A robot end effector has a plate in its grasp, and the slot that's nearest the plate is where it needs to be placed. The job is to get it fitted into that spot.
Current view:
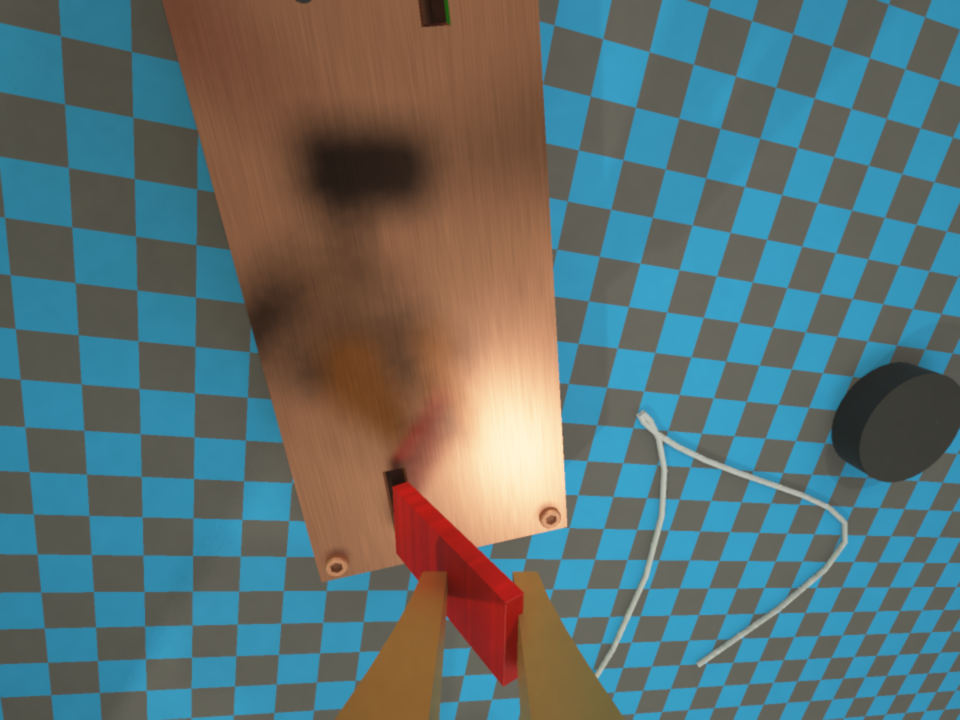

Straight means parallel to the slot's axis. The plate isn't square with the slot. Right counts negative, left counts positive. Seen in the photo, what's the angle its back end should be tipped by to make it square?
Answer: 23°
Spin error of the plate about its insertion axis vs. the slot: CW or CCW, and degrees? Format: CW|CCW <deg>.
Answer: CW 7
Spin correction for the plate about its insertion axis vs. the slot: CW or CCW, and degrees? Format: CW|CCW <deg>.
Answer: CCW 7
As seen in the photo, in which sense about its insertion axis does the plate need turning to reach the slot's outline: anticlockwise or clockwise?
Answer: anticlockwise
